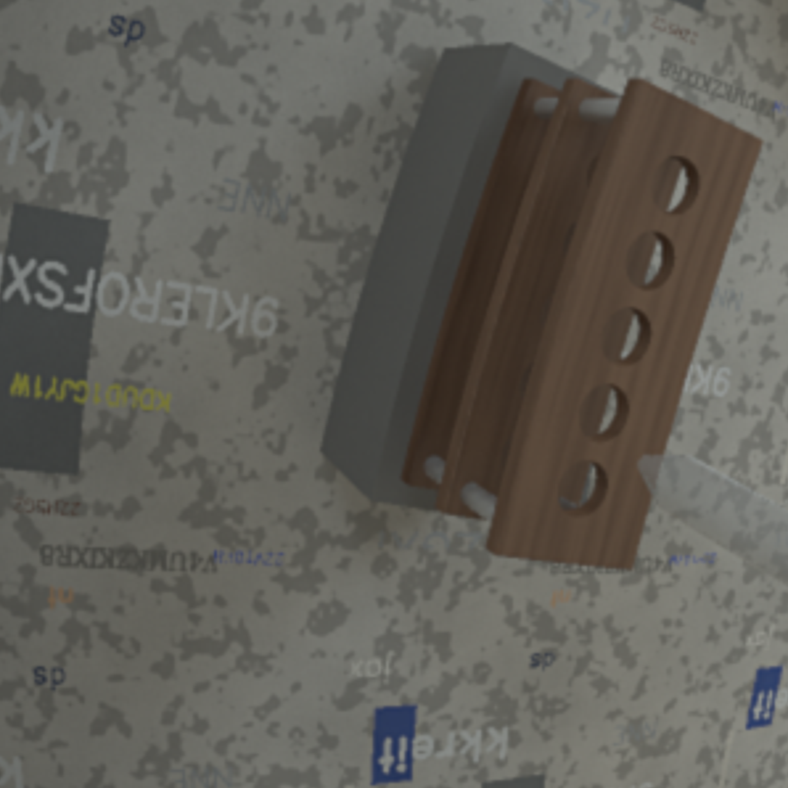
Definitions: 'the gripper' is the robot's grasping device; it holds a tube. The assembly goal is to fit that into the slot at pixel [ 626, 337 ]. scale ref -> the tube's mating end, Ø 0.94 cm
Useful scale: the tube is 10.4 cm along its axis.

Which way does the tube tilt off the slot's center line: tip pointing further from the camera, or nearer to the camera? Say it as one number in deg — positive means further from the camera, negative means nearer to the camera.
-7
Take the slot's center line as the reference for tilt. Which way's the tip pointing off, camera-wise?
Toward the camera.
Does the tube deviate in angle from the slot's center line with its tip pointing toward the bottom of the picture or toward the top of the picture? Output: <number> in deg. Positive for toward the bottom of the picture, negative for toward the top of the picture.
-4
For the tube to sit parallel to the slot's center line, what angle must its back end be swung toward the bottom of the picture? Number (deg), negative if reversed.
-4
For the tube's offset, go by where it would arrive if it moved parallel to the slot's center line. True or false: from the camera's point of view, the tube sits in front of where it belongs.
True
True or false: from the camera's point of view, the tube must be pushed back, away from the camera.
True
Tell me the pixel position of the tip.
[643, 462]
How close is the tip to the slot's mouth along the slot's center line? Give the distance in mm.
43.7 mm
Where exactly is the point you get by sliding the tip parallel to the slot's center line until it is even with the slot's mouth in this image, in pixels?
[516, 398]
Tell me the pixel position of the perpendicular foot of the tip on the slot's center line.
[765, 385]
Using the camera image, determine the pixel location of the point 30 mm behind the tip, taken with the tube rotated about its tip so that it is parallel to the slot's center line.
[765, 522]
